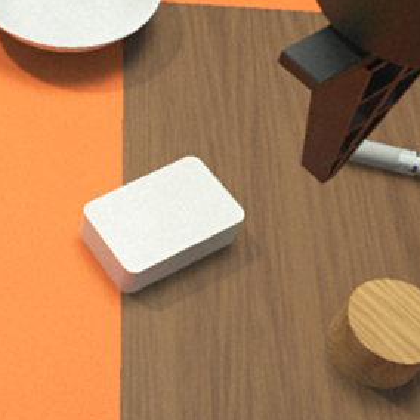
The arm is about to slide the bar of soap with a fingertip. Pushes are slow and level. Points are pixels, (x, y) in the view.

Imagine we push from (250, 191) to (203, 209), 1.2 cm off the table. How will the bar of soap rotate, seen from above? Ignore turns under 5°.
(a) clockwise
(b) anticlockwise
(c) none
c

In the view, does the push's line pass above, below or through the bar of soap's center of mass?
Through it

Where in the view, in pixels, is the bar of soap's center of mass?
(160, 223)

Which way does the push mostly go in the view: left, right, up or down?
left
